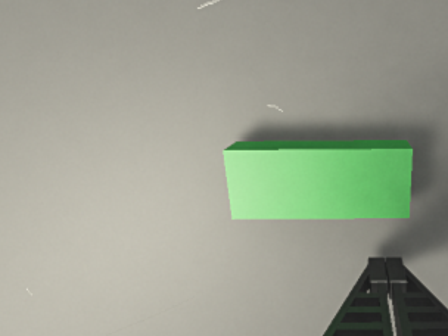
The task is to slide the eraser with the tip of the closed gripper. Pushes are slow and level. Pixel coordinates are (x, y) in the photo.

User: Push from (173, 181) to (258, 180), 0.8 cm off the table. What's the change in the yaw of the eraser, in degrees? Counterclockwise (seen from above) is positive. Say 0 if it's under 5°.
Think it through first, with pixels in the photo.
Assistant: In the photo, it goes mostly right.
The center of mass is at (320, 178).
The push's line passes through the center of mass.
Pushing right, through the center of mass, slides it with almost no turn.
Answer: 0
